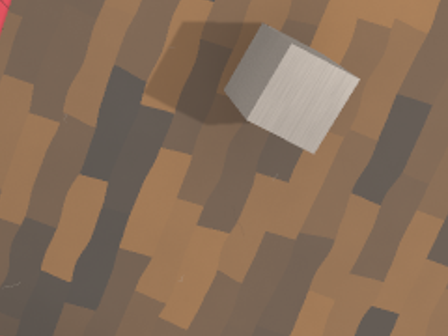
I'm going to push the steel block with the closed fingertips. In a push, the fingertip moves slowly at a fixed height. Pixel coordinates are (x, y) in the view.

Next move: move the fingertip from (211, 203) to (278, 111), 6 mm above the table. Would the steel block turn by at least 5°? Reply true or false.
true
